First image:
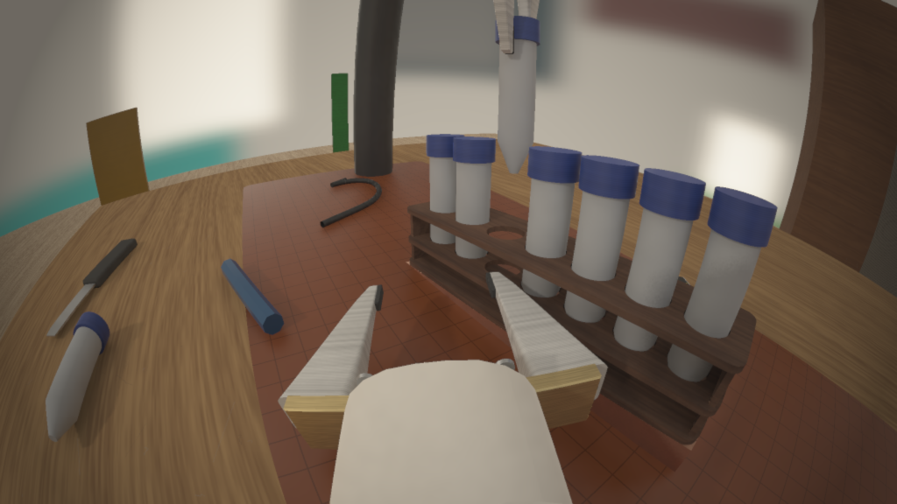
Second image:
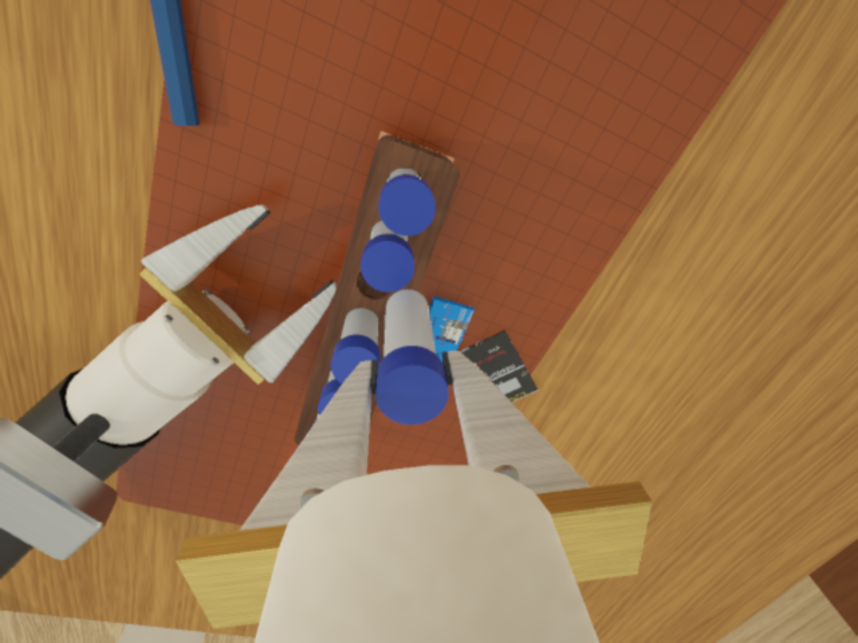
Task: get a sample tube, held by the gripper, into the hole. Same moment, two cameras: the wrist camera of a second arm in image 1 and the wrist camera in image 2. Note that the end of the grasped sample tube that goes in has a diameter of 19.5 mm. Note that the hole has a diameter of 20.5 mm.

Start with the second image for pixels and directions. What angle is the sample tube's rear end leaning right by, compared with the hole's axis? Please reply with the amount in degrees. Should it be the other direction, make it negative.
0
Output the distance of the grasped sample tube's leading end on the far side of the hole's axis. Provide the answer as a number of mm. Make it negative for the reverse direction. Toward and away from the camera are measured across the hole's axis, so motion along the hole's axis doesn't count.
-6
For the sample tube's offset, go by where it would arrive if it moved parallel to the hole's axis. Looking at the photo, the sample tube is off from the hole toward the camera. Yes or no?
Yes
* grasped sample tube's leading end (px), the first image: [513, 173]
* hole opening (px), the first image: [505, 232]
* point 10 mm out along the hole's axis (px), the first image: [506, 214]
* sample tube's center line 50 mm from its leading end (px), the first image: [517, 82]
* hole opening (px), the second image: [374, 283]
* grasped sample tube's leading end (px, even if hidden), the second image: [406, 294]
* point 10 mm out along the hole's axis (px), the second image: [374, 289]
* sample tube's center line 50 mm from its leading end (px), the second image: [409, 343]
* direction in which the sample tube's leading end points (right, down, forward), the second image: [-0.07, -0.44, 0.89]
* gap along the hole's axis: 29 mm
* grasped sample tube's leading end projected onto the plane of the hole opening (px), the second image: [405, 274]
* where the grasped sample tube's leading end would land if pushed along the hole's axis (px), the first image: [510, 222]
